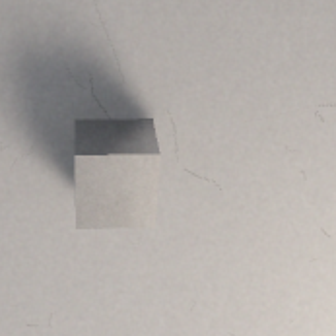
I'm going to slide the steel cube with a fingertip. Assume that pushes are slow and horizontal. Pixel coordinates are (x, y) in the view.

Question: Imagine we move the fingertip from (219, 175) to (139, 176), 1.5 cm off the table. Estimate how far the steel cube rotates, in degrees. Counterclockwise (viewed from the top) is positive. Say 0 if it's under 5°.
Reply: 0
